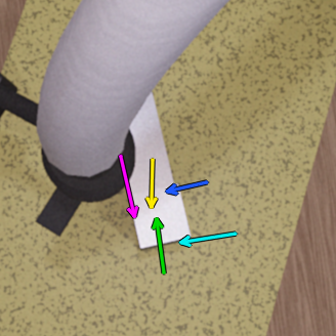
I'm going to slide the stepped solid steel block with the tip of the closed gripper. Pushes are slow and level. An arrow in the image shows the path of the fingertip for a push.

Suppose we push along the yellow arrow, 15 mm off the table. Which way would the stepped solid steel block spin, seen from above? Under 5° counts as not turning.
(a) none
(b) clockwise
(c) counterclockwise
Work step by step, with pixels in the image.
The push goes from (152, 159) to (151, 206).
In the image, it goes mostly down.
The center of mass is at (152, 193).
The push's line passes through the center of mass.
Pushing down, through the center of mass, slides it with almost no turn.
Answer: a
